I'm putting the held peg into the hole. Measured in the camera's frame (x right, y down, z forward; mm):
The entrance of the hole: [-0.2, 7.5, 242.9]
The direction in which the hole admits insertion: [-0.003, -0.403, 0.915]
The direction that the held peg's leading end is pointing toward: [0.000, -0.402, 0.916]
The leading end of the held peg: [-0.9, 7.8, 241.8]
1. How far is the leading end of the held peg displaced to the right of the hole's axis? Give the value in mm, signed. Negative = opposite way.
-1
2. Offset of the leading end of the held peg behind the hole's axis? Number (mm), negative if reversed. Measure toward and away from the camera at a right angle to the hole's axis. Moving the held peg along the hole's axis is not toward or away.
0
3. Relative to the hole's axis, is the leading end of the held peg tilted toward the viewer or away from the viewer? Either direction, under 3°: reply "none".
none
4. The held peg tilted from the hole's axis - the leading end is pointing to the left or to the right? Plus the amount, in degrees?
0°
